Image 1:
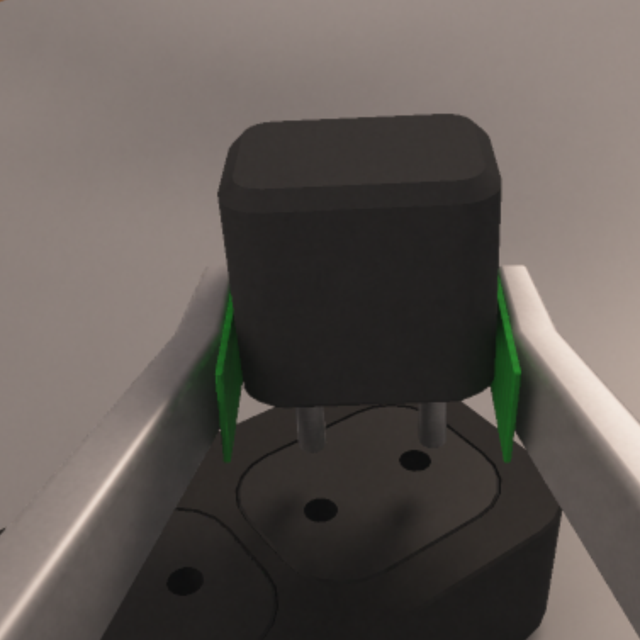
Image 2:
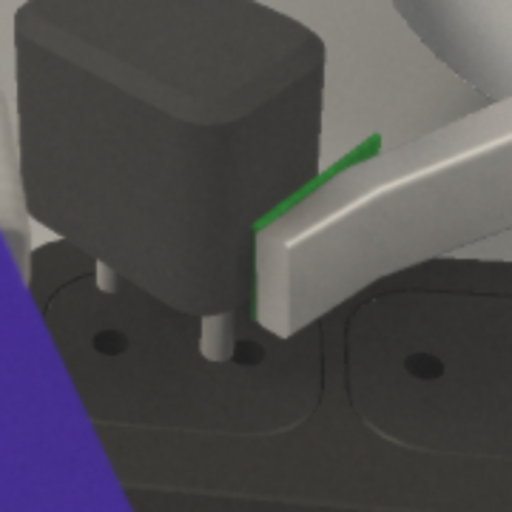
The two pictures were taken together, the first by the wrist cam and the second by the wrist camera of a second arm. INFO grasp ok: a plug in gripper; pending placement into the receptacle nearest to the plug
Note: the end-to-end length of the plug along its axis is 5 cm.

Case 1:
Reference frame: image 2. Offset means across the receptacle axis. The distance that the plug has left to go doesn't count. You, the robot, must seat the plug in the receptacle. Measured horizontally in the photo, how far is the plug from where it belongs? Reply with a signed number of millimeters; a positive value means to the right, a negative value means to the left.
-1.9 mm
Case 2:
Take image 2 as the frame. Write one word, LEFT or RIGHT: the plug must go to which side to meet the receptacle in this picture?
RIGHT
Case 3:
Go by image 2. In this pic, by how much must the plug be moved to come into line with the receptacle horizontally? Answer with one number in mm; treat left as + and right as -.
-1.9 mm
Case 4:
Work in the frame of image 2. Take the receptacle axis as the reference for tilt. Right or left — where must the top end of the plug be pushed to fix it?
It must be pushed to the left.
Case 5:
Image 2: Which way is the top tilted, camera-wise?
Toward the camera.
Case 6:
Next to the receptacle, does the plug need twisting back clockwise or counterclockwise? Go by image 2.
counterclockwise
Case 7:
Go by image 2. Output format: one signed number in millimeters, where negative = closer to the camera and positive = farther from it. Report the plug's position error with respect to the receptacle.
-1.4
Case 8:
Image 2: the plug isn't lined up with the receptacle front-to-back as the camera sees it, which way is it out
forward, toward the camera
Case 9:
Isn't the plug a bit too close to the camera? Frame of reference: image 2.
Yes
